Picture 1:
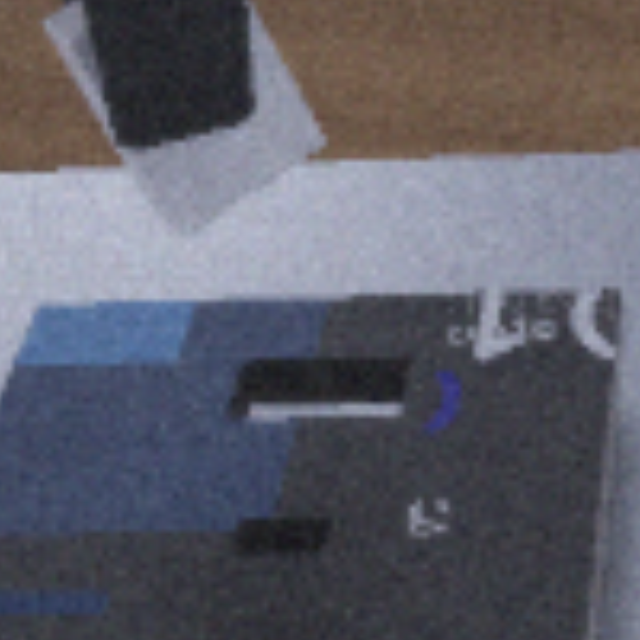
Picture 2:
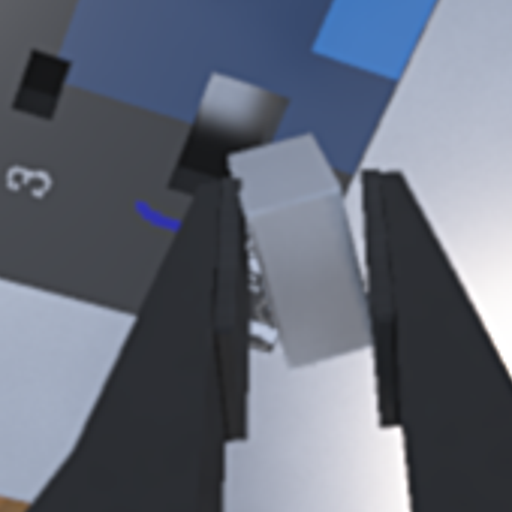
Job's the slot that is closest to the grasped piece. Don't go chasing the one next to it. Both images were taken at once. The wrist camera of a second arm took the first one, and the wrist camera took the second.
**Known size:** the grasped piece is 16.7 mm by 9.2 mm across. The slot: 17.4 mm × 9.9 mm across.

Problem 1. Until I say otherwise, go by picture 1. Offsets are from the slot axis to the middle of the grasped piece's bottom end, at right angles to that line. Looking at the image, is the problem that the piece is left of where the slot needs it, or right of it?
It's left of it.
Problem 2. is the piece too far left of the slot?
yes
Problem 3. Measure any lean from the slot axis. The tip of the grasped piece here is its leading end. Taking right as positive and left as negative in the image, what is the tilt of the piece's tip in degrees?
18°
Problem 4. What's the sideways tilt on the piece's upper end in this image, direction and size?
Left, 18°
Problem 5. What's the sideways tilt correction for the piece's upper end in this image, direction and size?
Right, 18°
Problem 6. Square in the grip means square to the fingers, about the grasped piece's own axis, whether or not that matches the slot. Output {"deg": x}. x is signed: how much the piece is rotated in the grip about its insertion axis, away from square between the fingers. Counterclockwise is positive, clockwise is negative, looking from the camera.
{"deg": 10}
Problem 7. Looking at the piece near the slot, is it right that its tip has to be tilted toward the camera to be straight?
No
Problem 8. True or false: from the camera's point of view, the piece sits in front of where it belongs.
False
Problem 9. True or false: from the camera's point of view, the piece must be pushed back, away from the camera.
False
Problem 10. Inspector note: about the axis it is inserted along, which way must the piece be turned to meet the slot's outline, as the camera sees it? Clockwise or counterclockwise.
clockwise
